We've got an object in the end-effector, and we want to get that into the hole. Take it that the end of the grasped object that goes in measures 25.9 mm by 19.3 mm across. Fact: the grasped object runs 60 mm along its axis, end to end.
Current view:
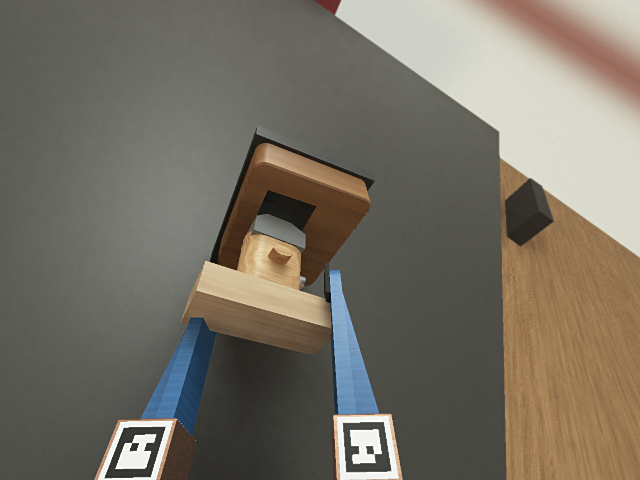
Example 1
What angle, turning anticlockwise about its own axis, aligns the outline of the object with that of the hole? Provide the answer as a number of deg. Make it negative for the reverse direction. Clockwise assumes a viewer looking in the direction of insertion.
3
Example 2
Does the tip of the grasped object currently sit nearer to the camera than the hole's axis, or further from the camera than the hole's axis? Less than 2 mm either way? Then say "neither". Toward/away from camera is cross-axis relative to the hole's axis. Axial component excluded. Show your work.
Tip at (275, 224), hole at (285, 212)
Gap along the axis ≈ 4.7 mm
Pushed straight in, it lands at (275, 218)
Its miss has a component of 6.7 px further from the camera
Scale that way ≈ 1.42 px/mm
Offset = 6.7 / 1.42 = 4.7 mm
Answer: Further
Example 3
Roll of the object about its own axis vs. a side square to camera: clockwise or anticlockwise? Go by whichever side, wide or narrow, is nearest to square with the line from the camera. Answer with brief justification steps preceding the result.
Across its tip, its midline runs from (263, 220) to (287, 229)
Square to the camera, that would run from (262, 222) to (288, 226)
So it's rolled about 18° clockwise
Answer: Clockwise
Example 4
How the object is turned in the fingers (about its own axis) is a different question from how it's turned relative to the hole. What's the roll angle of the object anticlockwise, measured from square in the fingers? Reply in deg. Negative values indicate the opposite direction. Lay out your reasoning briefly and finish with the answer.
Across its tip, its midline runs from (263, 220) to (287, 229)
Square in the fingers, that would run from (262, 224) to (288, 224)
So it's rolled about 29° clockwise
Answer: -29
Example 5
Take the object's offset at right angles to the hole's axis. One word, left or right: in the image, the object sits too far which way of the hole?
left
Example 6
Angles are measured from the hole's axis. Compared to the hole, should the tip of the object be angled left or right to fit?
Left.
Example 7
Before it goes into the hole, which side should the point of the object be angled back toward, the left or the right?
It should be angled back toward the left.
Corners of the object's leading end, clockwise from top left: (267, 213), (291, 223), (283, 234), (260, 226)
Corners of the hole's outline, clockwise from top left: (267, 189), (316, 206), (301, 231), (255, 218)
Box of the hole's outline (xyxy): [255, 189, 316, 231]
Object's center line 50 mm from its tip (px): (265, 306)
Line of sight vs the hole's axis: 41°
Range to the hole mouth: 16.9 cm
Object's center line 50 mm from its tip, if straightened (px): (272, 306)
